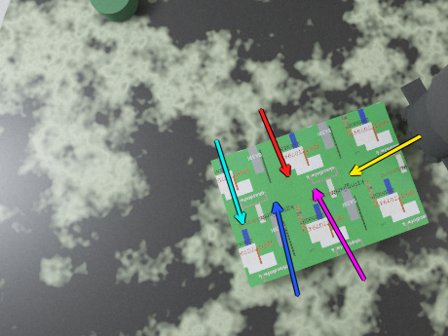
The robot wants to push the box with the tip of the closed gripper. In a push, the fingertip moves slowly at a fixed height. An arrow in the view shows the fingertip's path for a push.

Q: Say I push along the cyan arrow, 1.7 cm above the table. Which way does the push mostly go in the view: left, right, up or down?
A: down

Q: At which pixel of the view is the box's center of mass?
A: (318, 191)

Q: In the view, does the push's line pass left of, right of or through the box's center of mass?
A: Left of it

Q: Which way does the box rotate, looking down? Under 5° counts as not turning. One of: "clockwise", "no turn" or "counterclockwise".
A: counterclockwise
